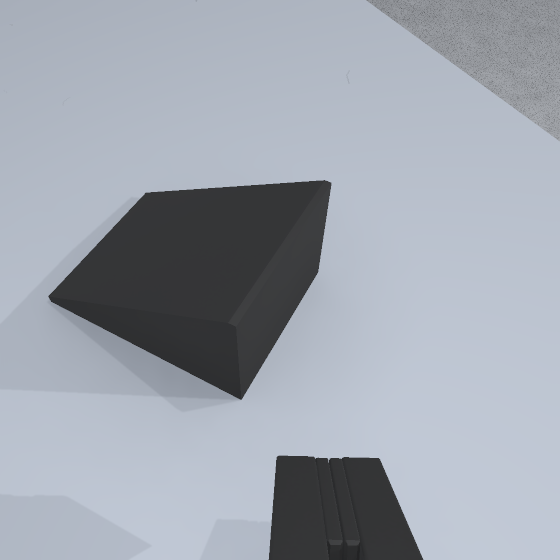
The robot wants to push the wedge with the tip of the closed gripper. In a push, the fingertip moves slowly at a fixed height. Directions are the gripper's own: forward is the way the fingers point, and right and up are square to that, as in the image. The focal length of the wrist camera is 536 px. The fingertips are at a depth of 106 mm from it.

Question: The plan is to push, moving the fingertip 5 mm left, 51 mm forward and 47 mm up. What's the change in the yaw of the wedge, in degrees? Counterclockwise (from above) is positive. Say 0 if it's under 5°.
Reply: 18
